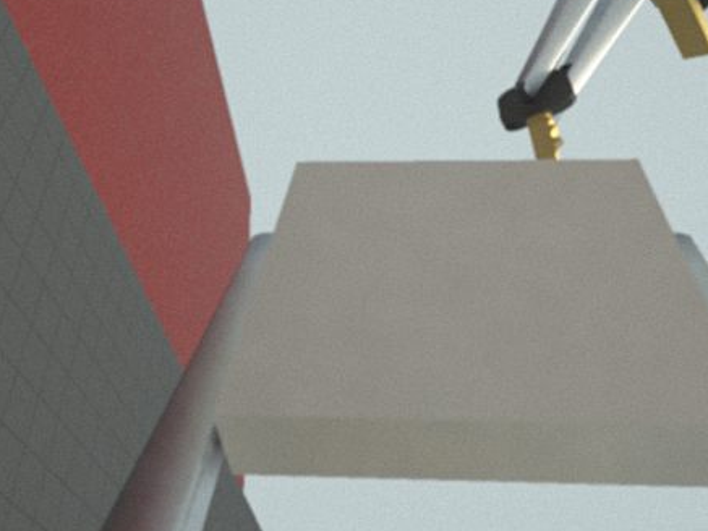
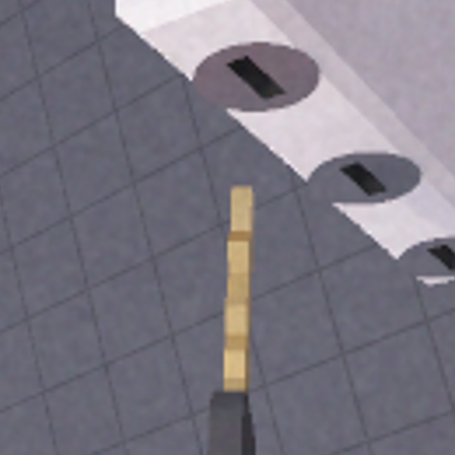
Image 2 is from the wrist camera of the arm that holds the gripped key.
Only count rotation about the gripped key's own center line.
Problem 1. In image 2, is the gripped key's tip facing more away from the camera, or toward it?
Away

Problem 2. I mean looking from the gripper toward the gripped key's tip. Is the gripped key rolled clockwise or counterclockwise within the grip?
Counterclockwise

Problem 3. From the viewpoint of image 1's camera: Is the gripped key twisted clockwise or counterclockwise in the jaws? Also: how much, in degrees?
Clockwise, 6 deg
